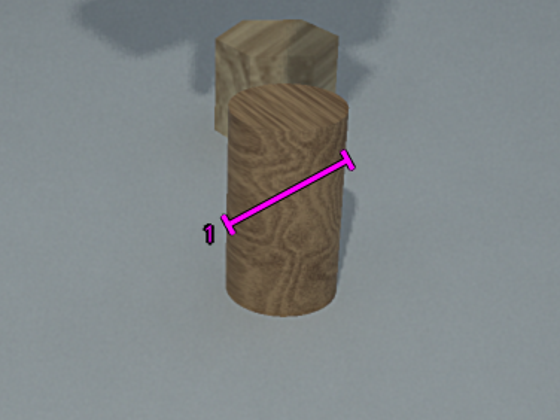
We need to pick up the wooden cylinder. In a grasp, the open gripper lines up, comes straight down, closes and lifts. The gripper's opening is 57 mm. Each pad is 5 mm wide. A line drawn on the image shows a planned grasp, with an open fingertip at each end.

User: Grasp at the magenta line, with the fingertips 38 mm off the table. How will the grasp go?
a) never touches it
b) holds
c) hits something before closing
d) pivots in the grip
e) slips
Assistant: b
